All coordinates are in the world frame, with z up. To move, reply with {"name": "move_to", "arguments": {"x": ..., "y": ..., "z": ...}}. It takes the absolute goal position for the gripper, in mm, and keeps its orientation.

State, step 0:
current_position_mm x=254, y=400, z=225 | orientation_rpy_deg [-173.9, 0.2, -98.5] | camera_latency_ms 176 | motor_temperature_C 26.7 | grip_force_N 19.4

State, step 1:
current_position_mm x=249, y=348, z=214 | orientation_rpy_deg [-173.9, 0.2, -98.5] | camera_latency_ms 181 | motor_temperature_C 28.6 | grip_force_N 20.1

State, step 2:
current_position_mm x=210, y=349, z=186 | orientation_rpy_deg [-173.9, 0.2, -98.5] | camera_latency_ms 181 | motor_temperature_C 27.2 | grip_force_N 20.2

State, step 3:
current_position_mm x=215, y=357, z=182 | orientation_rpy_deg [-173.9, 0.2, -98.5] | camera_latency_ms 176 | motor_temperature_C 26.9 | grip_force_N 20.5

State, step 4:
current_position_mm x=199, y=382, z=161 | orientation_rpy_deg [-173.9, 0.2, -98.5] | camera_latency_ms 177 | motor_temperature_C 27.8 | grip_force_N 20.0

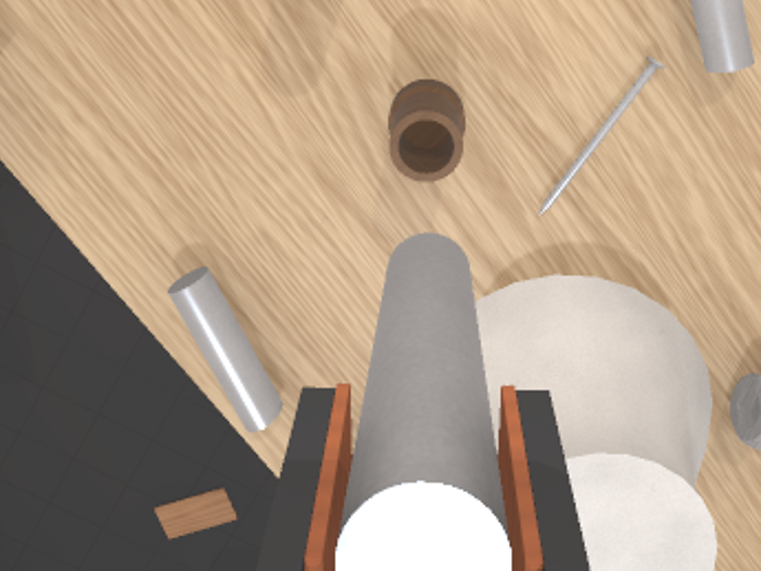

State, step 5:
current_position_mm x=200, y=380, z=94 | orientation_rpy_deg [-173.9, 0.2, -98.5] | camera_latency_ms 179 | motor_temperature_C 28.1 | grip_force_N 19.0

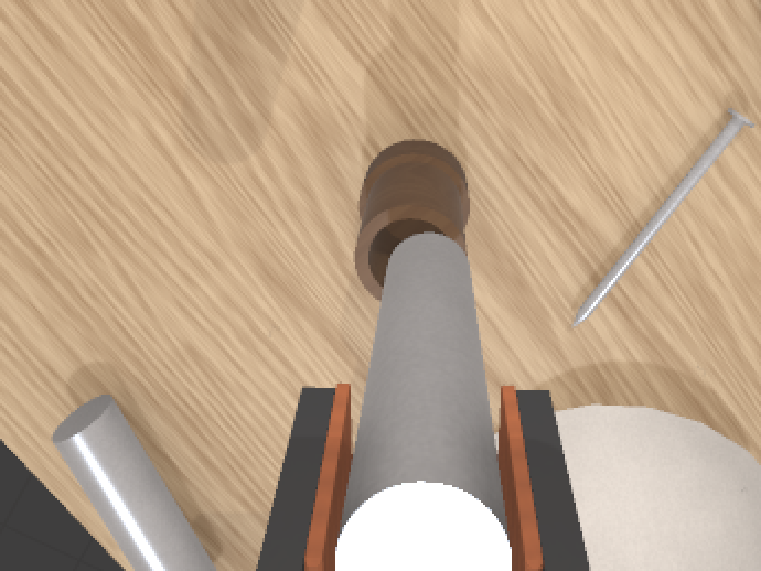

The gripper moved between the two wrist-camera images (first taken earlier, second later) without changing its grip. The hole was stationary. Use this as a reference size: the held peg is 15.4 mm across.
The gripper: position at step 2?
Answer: x=210, y=349, z=186
